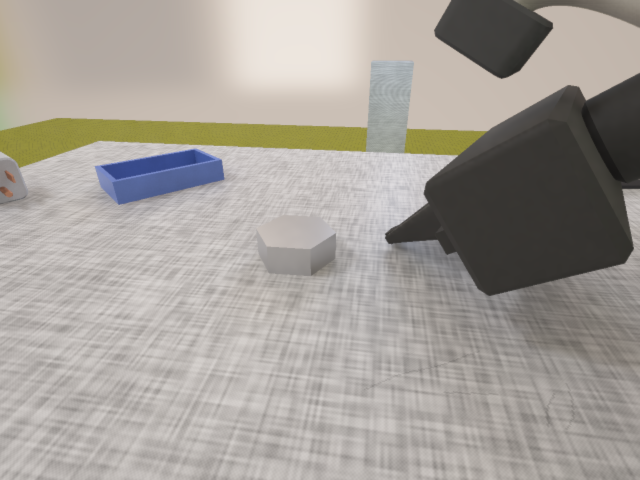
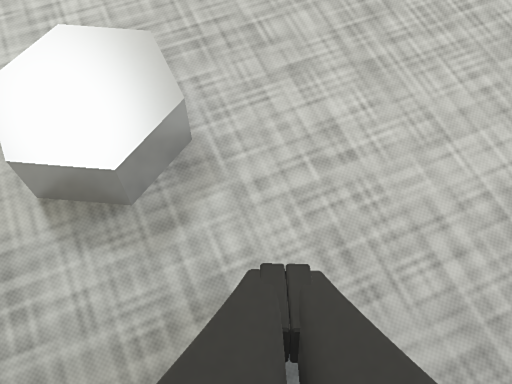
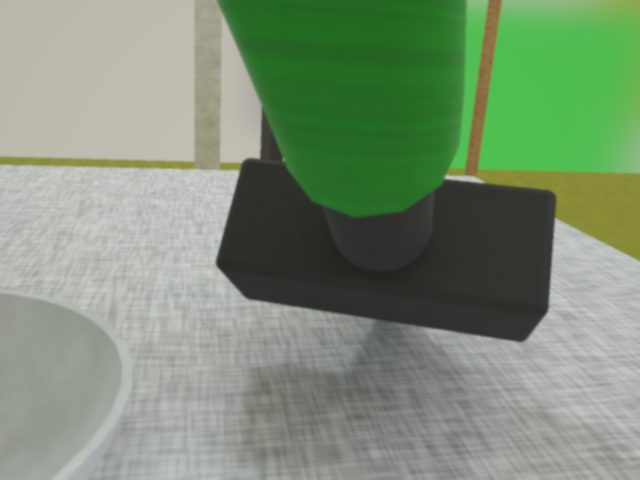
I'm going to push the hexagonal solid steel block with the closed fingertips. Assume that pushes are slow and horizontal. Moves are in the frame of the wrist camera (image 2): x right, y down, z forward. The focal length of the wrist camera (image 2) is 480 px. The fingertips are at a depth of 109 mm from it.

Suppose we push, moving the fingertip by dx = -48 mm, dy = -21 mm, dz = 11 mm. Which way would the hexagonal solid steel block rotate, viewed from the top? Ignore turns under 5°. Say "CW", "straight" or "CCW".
CW

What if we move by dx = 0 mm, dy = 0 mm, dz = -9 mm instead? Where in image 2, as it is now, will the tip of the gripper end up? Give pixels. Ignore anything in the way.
(286, 285)
